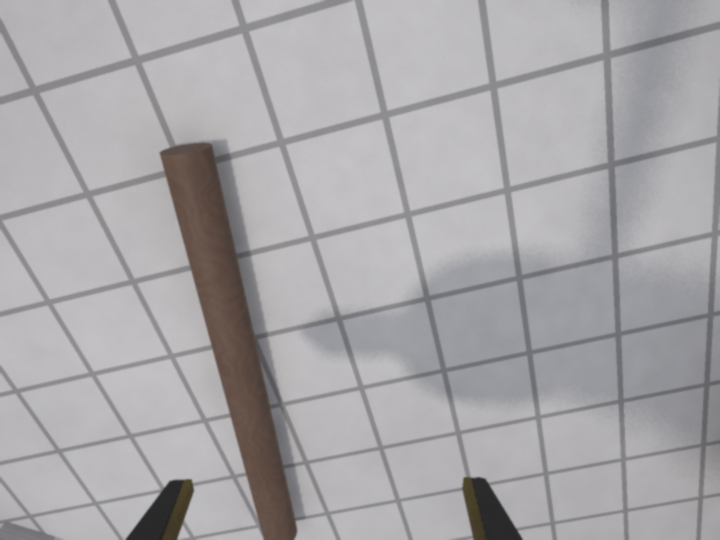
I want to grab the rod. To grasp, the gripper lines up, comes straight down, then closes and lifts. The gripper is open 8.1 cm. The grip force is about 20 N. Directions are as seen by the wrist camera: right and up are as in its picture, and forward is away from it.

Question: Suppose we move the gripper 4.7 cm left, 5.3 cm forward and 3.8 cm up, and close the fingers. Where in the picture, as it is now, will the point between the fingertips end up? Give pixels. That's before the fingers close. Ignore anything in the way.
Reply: [221, 335]

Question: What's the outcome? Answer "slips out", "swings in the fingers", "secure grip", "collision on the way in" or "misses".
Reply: misses

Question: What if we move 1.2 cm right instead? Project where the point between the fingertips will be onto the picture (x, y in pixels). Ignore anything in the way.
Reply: [368, 483]

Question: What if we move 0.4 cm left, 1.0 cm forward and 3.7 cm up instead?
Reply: [317, 355]

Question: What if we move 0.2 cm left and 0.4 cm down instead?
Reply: [322, 496]

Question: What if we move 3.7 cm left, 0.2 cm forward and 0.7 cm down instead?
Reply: [205, 504]

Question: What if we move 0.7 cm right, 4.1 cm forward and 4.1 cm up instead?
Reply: [352, 330]

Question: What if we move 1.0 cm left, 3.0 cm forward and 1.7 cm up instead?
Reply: [304, 400]
